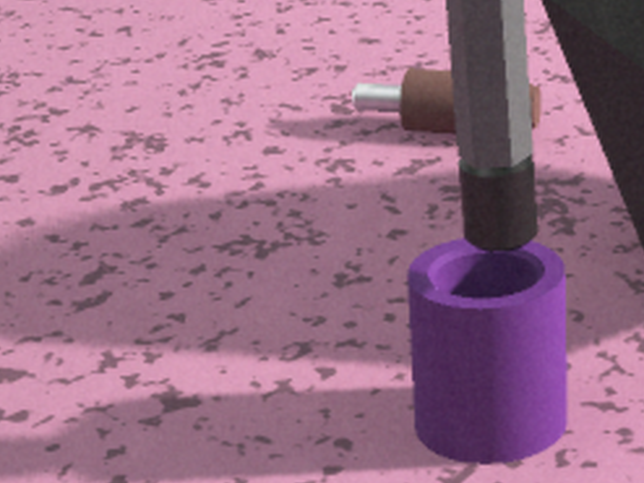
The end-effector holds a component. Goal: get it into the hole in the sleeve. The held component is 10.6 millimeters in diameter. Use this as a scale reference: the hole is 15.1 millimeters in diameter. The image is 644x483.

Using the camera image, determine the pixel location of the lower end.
(501, 239)
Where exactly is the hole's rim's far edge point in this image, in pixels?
(485, 247)
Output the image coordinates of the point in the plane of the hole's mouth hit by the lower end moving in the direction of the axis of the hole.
(502, 281)
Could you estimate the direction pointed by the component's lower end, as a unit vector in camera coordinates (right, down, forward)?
[0.03, 0.93, 0.37]
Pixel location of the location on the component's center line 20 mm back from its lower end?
(492, 108)
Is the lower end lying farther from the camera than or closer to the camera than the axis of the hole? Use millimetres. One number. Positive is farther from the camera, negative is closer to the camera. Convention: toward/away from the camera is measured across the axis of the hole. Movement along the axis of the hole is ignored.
-3.3
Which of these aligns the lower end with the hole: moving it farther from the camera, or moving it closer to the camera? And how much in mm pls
3.3 mm farther
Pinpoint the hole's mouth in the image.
(486, 270)
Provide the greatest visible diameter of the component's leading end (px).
60
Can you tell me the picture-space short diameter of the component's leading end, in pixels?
26
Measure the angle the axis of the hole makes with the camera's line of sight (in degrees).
63
